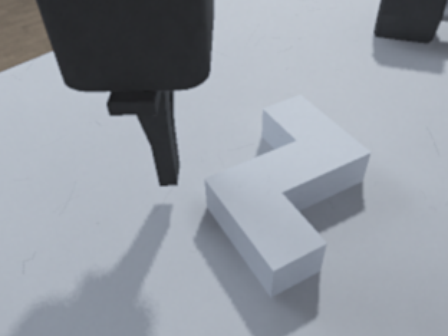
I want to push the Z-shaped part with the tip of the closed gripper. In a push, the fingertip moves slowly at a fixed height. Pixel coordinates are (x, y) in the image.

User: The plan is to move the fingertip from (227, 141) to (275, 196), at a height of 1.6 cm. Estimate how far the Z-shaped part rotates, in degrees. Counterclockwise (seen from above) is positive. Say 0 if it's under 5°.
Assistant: 31
